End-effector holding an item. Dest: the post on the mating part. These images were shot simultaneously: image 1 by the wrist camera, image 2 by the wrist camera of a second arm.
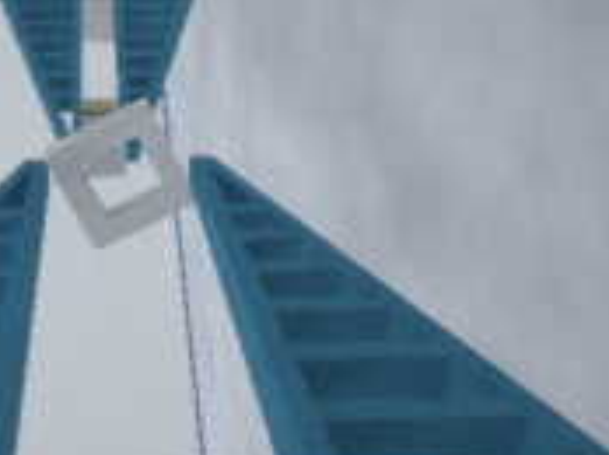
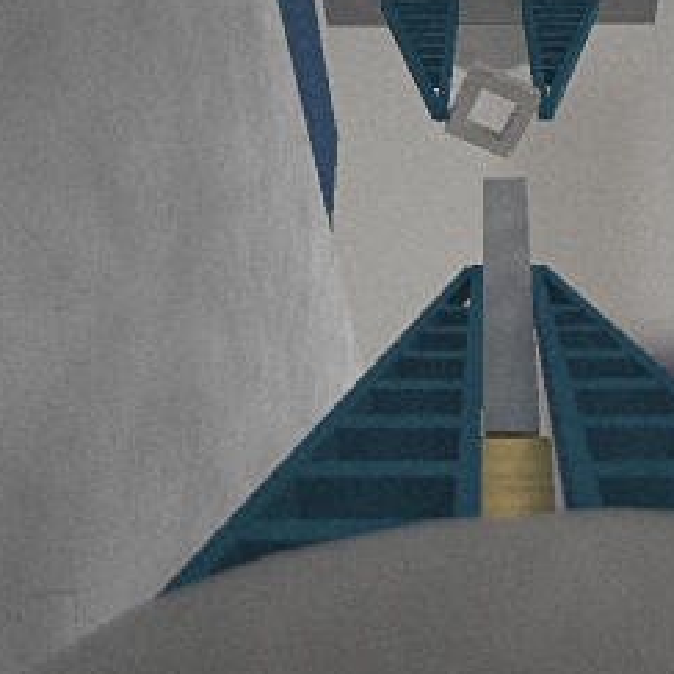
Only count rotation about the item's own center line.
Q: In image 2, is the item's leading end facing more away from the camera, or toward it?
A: toward
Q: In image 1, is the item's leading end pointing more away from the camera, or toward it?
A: away
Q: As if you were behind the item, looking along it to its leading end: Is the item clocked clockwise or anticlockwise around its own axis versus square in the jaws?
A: anticlockwise
